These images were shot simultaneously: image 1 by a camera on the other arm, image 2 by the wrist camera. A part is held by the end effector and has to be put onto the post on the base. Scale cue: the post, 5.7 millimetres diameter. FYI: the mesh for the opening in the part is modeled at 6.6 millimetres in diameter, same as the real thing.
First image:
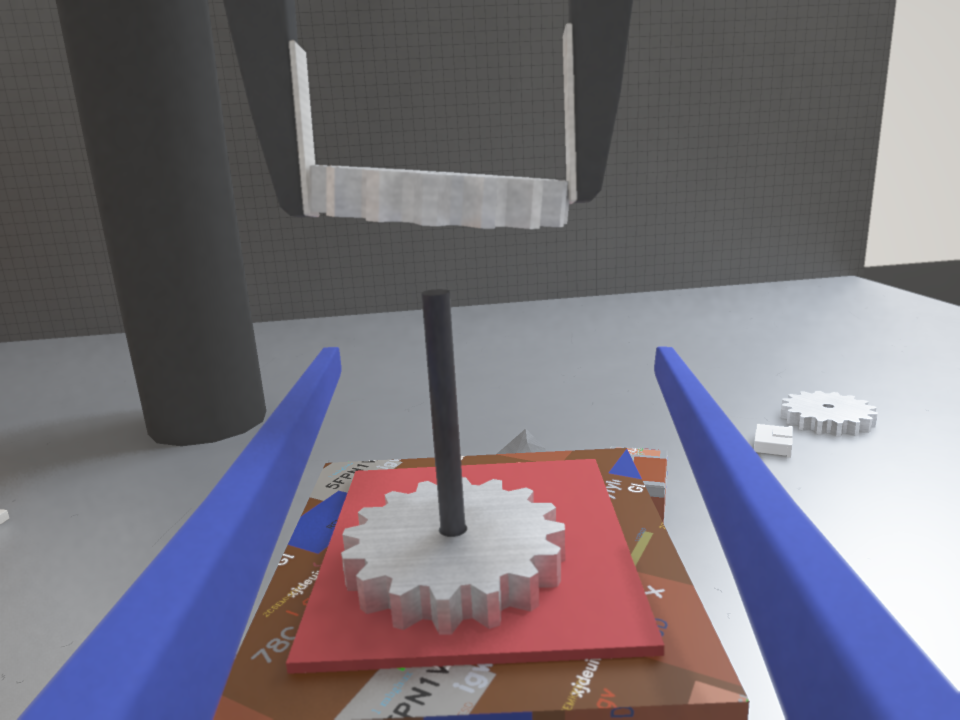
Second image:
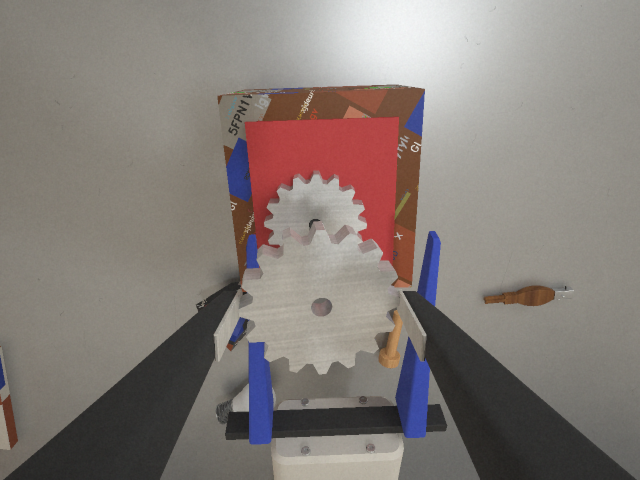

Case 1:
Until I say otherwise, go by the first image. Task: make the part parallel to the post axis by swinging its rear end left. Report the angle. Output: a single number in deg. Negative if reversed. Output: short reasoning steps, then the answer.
Leading end at (439, 215)
10 mm back along its center line: (442, 162)
If it were straight, that would be at (436, 162)
The difference has a component of 6.0 px right
At about 5.18 px/mm, that's 6.0 / 5.18 = 1.2 mm
Its rear end leans asin(1.2 / 10) = 7° that way, so its leading end points left
Final answer: 7
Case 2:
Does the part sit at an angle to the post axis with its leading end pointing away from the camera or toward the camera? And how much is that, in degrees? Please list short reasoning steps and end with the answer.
If it were straight, the part would be seen about 84° from end-on
It's seen about 86° from end-on
Its rear end leans 86 - 84 = 2° away from the camera, so its leading end points toward the camera
Final answer: 2° toward
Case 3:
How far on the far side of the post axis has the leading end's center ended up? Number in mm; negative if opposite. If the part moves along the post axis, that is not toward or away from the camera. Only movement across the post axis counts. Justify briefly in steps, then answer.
The first image: leading end at (439, 215), post at (435, 292)
The second image: leading end at (318, 294), post at (314, 278)
Let g be the gap along the axis, d the offset away from the first image's camera, and s the offset to the right in the first image
s ≈ 2.0 mm
In the first image it looks 14.9 mm out along the axis: 0.98 g + 0.21 d = 14.9
In the second image it looks 5.2 mm out along the axis: 0.48 g - 0.87 d - 0.11 s = 5.2
Solving: g = 14.8 mm, d = 1.9 mm
Final answer: 1.9
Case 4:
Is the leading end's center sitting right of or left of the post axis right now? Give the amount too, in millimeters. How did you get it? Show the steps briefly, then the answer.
Leading end at (439, 215), post at (435, 292)
Gap along the axis ≈ 14.8 mm
Pushed straight on, it lands at (445, 289)
Its miss has a component of 9.7 px right
Scale that way ≈ 4.94 px/mm
Offset = 9.7 / 4.94 = 2.0 mm
Final answer: 2.0 mm right
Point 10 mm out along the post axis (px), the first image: (431, 242)
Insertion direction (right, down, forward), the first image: [0.05, 0.95, 0.31]
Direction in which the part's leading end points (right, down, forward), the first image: [-0.06, 0.96, 0.27]
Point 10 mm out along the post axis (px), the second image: (313, 292)
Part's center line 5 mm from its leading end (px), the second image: (320, 302)
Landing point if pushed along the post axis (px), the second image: (318, 273)
